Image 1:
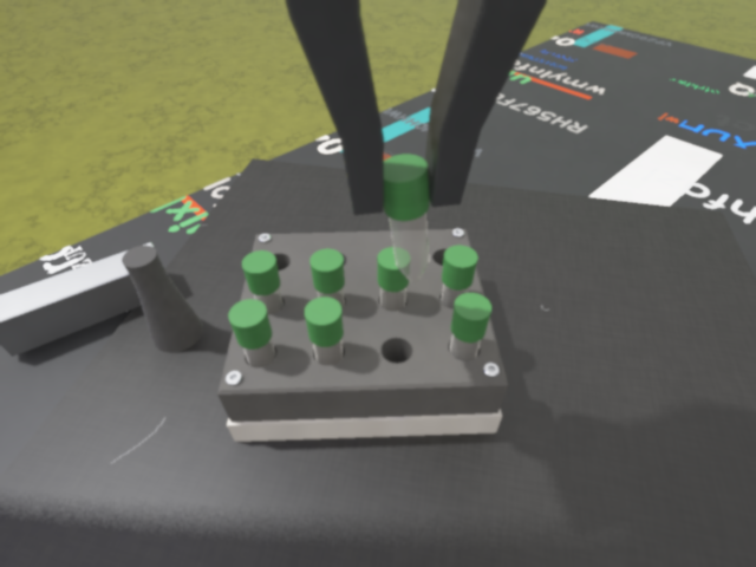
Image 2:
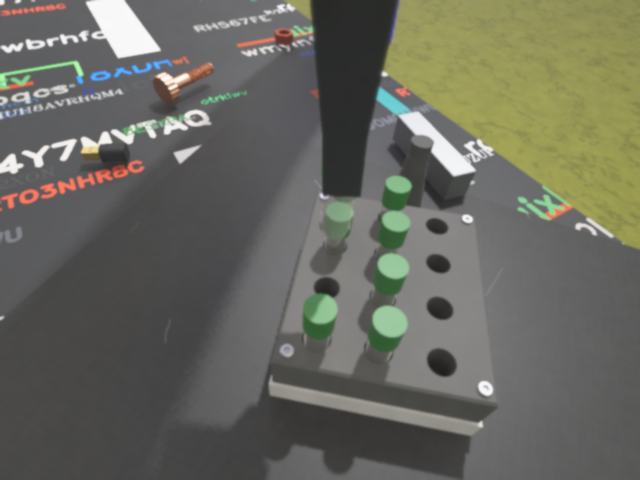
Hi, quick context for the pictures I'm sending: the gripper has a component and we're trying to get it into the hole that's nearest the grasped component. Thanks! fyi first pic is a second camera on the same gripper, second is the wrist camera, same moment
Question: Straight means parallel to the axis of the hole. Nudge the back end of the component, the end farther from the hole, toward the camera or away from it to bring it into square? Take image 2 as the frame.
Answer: Toward the camera
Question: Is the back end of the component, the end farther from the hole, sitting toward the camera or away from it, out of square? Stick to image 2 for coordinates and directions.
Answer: Away from it
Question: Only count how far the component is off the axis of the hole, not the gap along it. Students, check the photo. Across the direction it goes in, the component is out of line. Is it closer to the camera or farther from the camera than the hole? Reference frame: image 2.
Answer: Closer
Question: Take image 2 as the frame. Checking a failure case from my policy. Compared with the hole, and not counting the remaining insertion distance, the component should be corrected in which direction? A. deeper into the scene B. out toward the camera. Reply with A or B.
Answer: A
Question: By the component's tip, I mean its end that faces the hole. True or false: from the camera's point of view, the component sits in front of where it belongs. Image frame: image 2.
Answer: True
